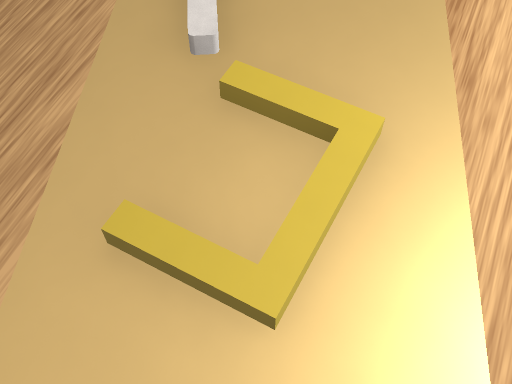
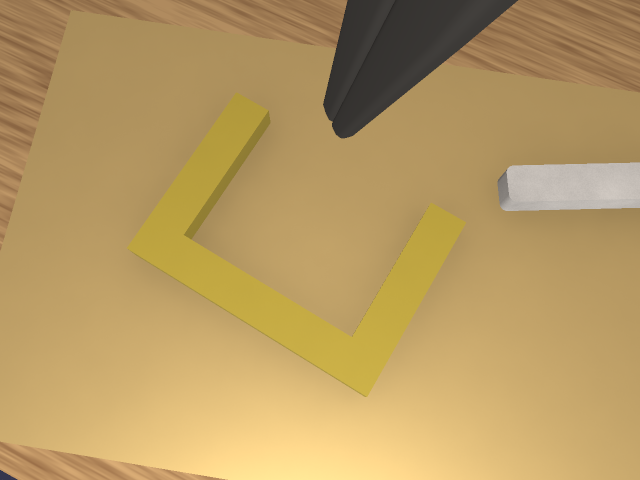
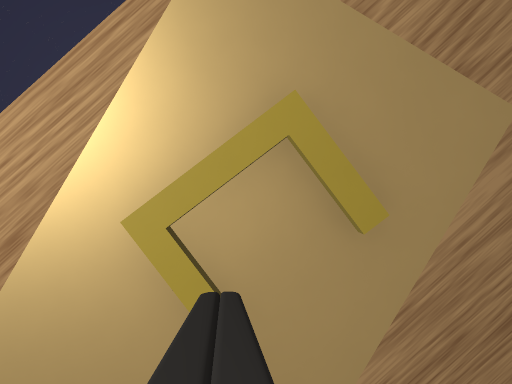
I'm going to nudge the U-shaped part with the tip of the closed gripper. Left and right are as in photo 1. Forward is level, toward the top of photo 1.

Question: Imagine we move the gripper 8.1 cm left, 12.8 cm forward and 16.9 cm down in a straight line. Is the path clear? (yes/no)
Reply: yes
